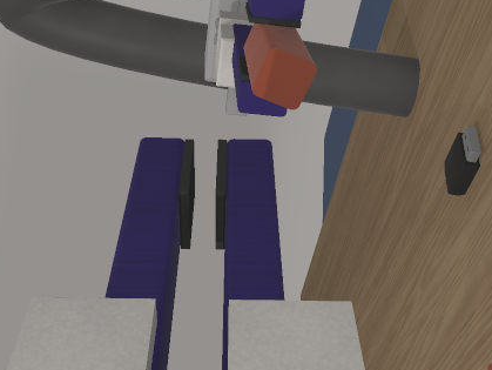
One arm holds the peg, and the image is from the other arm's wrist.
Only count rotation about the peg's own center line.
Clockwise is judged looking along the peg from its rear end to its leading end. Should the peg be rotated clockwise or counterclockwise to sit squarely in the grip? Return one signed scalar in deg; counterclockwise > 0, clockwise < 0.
-16.5
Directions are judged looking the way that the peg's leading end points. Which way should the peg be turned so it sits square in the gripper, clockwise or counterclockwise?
clockwise
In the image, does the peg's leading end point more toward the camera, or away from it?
toward
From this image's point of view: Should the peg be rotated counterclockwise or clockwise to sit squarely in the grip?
counterclockwise
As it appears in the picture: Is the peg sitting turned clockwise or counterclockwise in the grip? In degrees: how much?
clockwise, 16.5°
